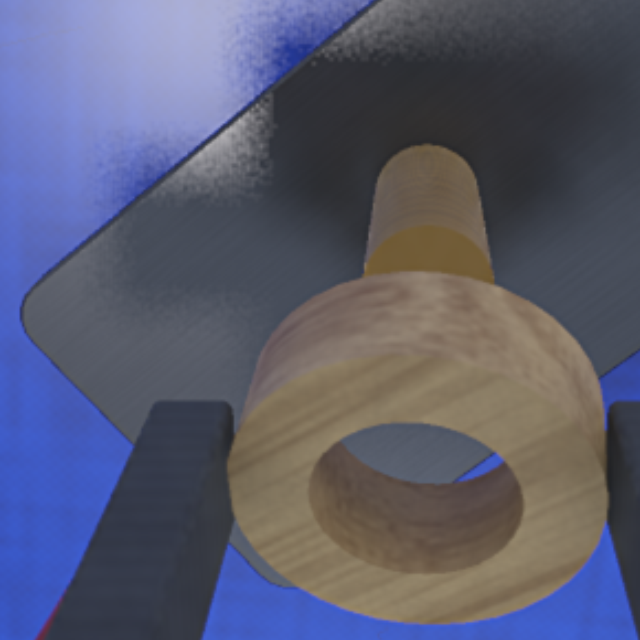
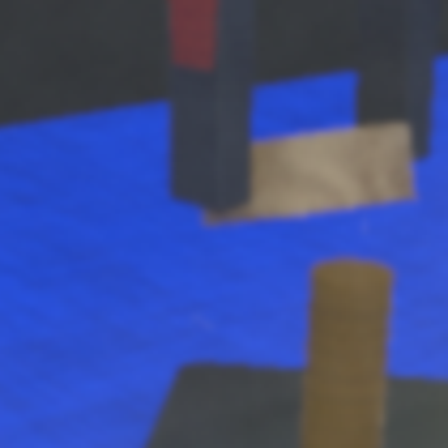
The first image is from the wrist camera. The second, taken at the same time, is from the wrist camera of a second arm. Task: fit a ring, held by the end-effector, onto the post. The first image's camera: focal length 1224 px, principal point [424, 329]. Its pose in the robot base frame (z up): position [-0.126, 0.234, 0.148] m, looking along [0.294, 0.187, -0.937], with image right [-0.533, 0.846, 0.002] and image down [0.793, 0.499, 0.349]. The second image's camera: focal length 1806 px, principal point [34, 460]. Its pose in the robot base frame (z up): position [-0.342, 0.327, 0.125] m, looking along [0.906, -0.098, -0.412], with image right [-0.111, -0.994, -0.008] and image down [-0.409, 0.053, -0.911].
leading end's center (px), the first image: [426, 413]
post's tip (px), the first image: [428, 289]
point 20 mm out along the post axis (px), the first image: [429, 372]
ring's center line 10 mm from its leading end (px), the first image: [416, 493]
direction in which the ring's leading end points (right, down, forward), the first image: [0.09, -0.62, 0.78]
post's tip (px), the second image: [352, 271]
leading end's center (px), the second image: [308, 213]
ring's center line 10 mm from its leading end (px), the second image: [301, 145]
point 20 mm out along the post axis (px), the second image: [361, 137]
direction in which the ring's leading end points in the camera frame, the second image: [0.13, 0.98, 0.13]
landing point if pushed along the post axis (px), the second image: [306, 256]
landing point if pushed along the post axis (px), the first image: [426, 383]
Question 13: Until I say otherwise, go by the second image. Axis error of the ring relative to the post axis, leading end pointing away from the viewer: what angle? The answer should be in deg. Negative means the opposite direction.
-16
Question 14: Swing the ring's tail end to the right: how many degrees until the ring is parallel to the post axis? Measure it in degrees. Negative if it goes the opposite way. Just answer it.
+10
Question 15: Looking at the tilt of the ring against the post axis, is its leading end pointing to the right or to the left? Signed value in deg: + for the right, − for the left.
+10
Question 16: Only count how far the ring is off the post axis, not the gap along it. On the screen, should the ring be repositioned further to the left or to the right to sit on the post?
It should be repositioned further to the right.
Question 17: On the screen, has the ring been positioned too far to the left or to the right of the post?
It has been positioned too far to the left.
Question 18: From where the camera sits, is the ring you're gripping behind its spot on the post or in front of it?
Behind
